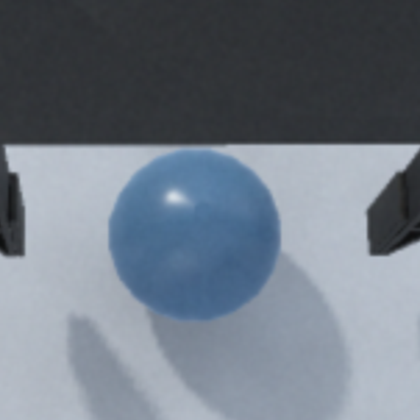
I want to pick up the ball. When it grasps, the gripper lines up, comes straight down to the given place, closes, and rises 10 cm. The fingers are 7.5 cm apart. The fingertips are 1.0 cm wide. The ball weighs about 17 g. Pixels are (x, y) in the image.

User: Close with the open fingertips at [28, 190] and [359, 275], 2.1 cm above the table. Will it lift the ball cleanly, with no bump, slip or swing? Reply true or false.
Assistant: true
